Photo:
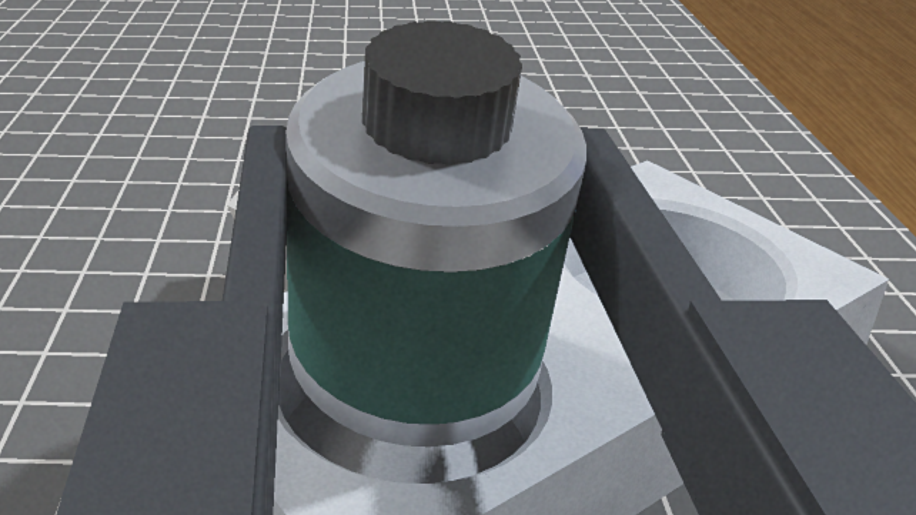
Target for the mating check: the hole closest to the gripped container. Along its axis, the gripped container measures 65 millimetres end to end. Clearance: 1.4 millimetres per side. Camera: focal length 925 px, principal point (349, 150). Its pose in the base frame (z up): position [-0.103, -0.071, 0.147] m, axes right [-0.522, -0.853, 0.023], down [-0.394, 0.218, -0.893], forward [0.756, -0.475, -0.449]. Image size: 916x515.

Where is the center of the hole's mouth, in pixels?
(408, 374)
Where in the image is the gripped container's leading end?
(413, 349)
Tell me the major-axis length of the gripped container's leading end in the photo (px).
231 px
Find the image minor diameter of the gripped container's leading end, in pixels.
170 px
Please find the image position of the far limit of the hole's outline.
(413, 296)
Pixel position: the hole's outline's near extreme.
(401, 473)
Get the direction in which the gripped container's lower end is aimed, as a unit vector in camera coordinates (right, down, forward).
[-0.03, 0.82, 0.57]
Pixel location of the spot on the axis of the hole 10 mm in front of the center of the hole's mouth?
(410, 333)
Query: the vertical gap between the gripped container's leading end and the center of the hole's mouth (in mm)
4.5 mm
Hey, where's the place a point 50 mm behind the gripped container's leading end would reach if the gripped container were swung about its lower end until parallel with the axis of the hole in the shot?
(428, 117)
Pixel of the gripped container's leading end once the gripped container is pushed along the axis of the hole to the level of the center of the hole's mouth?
(412, 367)
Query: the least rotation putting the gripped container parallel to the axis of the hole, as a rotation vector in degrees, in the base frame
[4, 7, 0]
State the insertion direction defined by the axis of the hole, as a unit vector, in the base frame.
[0.00, 0.00, -1.00]
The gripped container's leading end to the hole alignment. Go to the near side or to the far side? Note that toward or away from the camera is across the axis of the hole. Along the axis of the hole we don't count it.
near side
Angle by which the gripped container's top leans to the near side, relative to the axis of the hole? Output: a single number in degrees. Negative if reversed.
8
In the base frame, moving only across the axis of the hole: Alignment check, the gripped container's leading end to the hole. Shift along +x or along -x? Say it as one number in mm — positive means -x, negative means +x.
1.3
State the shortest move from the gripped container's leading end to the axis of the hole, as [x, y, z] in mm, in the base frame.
[-1.3, 1.8, 0.0]
